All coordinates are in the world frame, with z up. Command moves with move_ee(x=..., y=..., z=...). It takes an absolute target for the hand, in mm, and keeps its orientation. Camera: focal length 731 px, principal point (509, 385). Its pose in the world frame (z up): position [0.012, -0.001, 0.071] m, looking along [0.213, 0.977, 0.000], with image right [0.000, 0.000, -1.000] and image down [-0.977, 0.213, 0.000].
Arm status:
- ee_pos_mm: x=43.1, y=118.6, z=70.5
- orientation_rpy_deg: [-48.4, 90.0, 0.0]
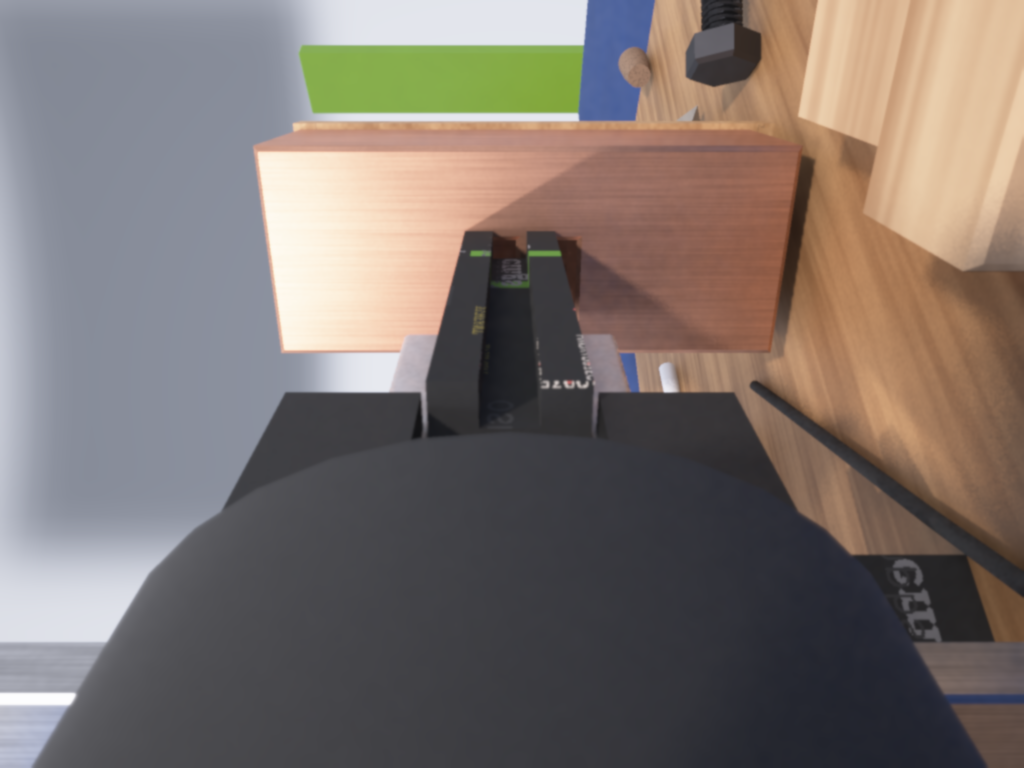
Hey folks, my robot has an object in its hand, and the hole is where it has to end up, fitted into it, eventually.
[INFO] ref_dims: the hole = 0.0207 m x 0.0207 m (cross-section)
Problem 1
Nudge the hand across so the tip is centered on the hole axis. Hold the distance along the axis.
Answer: move_ee(x=41.2, y=120.0, z=65.3)
